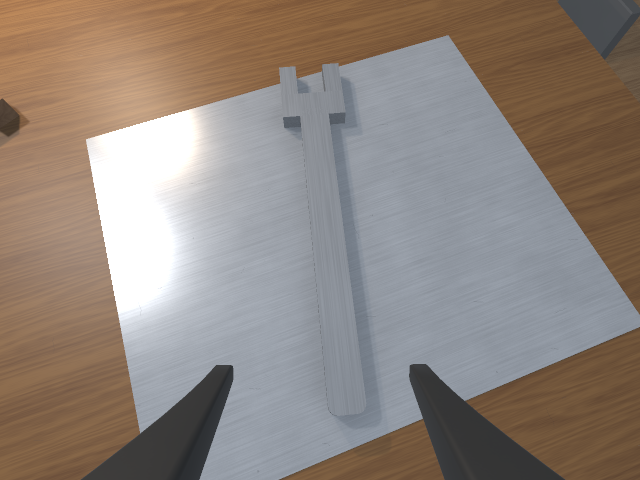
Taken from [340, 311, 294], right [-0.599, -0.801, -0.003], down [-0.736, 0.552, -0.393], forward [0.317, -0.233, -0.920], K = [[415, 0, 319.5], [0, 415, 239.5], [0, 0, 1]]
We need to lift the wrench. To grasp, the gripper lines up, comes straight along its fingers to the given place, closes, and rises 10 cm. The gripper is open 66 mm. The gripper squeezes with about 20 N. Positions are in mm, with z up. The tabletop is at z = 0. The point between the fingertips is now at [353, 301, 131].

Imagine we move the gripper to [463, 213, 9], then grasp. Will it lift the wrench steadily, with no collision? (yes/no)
yes

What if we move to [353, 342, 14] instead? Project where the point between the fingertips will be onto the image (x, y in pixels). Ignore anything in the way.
[267, 433]

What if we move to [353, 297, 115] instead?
[329, 369]

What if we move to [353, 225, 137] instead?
[472, 251]

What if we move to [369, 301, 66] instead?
[303, 358]
